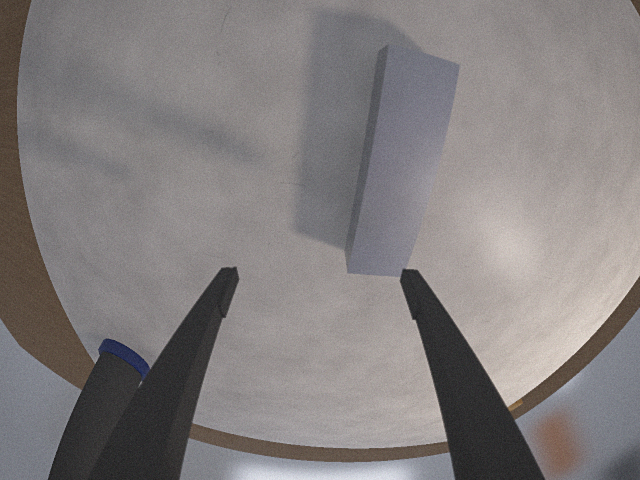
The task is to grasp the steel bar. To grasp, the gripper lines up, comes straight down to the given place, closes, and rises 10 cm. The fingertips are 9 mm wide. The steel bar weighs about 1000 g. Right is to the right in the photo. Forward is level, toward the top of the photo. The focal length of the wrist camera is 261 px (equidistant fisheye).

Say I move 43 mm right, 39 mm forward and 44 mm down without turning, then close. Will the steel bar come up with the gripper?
Yes

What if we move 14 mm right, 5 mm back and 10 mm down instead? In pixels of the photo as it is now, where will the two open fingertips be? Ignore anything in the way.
[268, 268] and [417, 269]

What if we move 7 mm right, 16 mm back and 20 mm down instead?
[261, 272] and [398, 273]

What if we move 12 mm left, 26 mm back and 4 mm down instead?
[229, 301] and [370, 304]

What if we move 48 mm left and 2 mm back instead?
[163, 271] and [307, 277]
